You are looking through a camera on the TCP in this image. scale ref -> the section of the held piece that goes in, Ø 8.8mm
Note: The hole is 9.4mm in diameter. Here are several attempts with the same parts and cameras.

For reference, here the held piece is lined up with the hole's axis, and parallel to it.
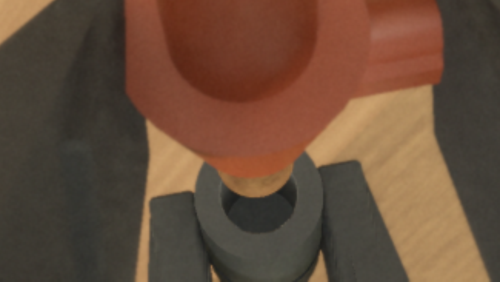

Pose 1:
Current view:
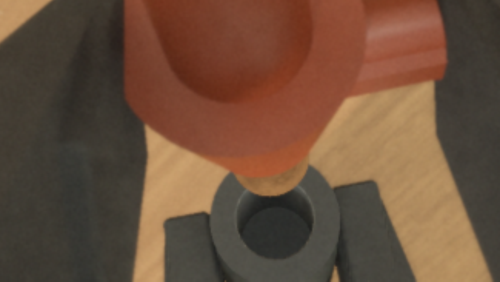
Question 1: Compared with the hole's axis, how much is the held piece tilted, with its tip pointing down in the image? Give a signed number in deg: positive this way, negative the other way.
+2

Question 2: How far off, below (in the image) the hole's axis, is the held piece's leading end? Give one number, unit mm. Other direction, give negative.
-3.4

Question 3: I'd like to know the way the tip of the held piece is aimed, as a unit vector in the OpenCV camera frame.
[0.13, 0.55, 0.82]

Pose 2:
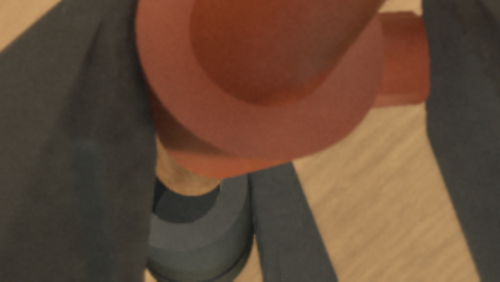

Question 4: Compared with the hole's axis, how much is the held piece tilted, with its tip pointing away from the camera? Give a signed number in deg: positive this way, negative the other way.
+5

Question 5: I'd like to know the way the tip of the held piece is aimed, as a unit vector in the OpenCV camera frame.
[-0.22, 0.54, 0.81]

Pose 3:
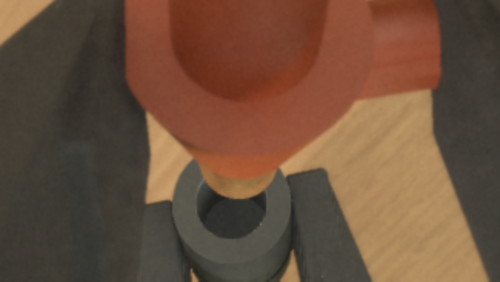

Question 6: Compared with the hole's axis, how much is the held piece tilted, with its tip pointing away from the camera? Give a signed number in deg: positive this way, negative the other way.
0

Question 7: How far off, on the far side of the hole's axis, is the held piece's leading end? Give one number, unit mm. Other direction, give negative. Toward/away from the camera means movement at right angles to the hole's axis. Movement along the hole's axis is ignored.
-2.6

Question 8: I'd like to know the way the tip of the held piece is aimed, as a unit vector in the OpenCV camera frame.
[-0.01, 0.57, 0.82]

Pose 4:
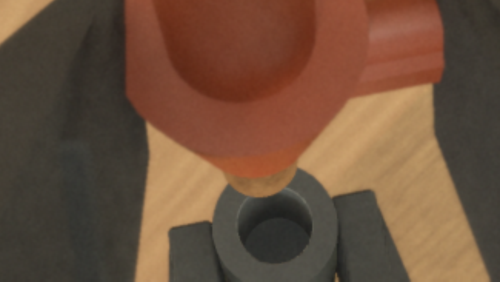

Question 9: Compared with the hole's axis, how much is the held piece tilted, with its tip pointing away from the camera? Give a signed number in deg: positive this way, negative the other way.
0

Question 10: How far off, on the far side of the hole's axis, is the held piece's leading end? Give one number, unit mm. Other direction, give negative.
+2.2

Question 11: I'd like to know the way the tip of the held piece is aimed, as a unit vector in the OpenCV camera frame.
[0.08, 0.56, 0.83]

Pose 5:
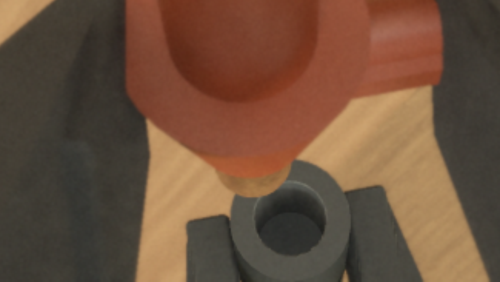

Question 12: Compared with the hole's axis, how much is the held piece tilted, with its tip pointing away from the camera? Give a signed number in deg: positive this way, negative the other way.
0

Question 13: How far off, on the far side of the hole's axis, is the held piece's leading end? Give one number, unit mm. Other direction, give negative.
0.0

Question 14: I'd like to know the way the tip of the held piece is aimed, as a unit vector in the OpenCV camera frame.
[0.05, 0.56, 0.83]

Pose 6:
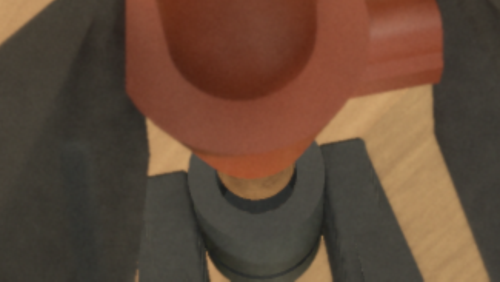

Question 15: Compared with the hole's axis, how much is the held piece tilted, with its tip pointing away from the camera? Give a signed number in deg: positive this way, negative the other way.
0

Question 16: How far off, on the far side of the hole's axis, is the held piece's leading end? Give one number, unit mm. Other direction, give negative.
0.0

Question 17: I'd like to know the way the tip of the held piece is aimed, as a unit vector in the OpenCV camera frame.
[0.07, 0.57, 0.82]

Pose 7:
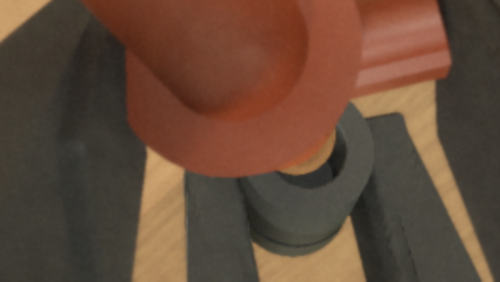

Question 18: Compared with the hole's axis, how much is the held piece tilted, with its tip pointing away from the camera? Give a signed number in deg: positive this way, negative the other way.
+9

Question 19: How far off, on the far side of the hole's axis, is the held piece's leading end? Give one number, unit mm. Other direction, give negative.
-0.5

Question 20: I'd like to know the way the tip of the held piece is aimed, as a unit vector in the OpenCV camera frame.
[0.23, 0.45, 0.86]
